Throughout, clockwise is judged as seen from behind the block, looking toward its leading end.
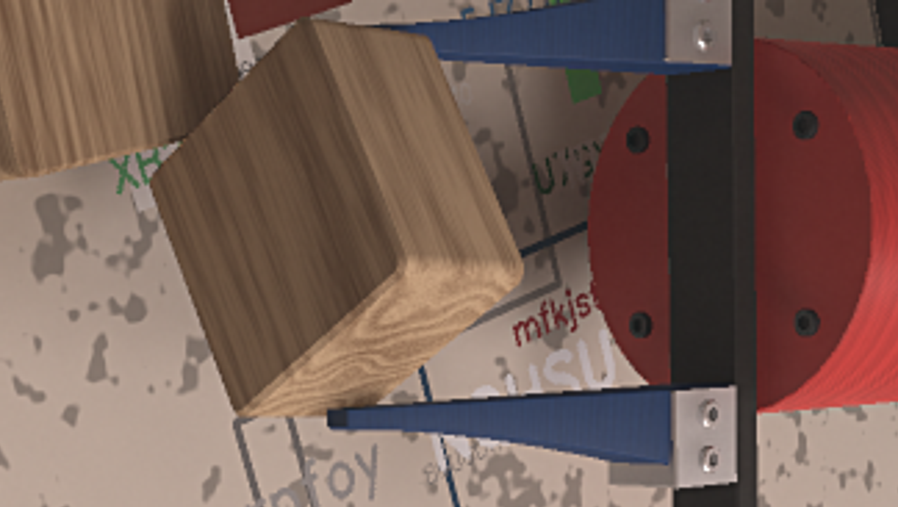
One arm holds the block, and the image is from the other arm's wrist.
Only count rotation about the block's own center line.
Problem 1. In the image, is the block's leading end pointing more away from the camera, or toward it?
toward

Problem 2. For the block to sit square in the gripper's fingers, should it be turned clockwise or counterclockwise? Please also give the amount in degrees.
31° counterclockwise

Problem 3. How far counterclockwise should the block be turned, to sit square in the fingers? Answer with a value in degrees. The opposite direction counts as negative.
31
